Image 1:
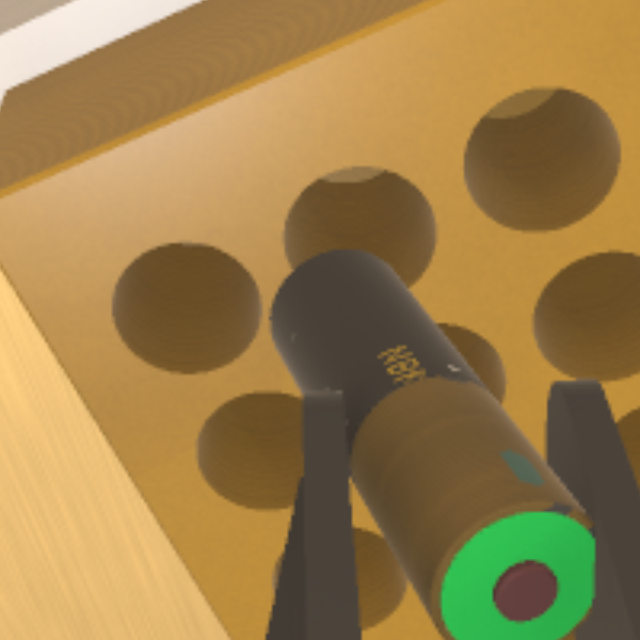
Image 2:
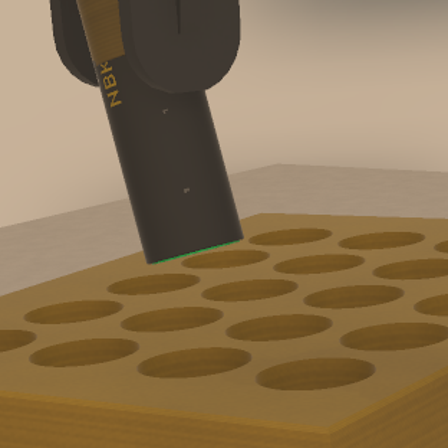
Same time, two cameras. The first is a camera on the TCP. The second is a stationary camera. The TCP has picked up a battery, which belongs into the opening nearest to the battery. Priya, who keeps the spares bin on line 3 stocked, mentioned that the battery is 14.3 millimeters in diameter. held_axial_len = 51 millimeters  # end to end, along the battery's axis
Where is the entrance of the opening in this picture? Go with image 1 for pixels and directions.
(360, 237)

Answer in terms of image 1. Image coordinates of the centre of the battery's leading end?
(336, 312)

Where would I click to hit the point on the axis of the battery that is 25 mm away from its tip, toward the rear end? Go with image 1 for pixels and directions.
(415, 429)

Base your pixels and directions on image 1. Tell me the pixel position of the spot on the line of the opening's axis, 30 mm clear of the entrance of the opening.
(376, 377)

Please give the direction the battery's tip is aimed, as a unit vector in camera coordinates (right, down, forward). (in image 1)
[-0.25, -0.43, 0.87]

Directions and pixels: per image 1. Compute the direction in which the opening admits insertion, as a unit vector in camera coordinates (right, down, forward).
[-0.01, -0.50, 0.87]

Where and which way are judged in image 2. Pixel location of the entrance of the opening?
(194, 362)

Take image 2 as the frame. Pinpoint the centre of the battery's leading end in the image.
(196, 253)

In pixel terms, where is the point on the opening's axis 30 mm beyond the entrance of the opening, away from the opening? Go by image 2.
(173, 157)

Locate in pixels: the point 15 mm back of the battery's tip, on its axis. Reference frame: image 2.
(168, 150)

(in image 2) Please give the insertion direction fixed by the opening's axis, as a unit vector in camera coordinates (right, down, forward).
[0.08, 0.98, 0.18]

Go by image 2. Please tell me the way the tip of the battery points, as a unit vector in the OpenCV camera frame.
[0.26, 0.97, 0.00]

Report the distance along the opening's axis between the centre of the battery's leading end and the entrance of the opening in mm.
16.4 mm

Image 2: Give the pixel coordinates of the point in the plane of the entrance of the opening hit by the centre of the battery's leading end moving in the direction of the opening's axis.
(207, 365)

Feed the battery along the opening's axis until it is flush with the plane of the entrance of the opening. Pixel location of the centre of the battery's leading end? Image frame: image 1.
(331, 241)

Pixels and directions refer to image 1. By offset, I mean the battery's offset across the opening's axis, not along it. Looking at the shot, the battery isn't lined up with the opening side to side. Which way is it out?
Left

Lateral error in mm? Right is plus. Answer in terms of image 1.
-3.2 mm

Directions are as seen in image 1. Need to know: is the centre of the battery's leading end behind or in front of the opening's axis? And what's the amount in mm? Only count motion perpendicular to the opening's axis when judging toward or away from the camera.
0.1 mm behind

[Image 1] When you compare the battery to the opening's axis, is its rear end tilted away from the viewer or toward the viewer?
toward

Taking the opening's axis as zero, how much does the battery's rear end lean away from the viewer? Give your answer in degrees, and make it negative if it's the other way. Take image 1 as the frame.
-2

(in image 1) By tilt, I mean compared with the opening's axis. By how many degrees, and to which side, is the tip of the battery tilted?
14° to the left

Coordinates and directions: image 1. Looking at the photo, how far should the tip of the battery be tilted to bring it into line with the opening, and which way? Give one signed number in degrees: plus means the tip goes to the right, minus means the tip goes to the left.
14°
